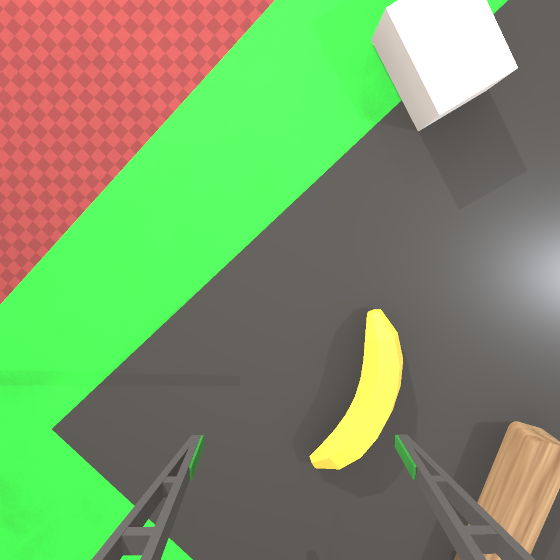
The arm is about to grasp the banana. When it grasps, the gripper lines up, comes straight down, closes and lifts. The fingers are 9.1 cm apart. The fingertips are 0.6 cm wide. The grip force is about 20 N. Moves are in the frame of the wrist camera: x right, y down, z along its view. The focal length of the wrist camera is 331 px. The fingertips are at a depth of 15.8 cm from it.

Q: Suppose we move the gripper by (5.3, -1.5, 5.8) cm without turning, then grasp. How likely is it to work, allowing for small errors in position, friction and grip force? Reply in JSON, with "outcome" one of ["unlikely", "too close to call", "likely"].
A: {"outcome": "likely"}

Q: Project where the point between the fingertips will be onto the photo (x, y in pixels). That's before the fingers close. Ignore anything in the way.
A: (375, 374)

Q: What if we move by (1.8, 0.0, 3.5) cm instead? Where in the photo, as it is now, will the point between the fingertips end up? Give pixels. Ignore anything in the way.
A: (327, 411)

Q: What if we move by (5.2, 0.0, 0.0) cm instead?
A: (407, 440)

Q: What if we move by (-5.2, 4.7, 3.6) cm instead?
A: (207, 491)

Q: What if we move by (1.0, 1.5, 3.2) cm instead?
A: (313, 438)

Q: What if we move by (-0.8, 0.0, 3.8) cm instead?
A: (282, 409)

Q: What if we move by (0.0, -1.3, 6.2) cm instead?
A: (294, 375)

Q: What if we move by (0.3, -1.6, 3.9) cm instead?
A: (300, 382)

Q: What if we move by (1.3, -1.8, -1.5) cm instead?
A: (330, 415)
